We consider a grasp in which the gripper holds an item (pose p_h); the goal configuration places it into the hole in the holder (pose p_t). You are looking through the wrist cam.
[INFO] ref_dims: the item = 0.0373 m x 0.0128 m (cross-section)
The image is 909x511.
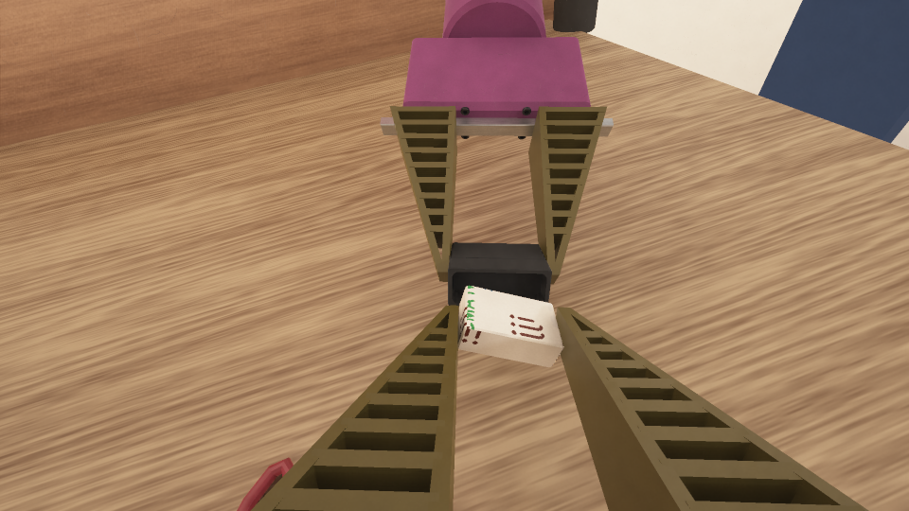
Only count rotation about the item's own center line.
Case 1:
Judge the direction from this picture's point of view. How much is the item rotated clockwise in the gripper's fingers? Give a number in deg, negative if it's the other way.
+14
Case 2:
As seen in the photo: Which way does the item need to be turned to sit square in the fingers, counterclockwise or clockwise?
Counterclockwise
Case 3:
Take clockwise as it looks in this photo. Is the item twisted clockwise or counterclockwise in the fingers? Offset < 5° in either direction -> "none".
Clockwise
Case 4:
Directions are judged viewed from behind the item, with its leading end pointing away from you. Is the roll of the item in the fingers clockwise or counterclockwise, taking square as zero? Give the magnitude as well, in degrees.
14° clockwise
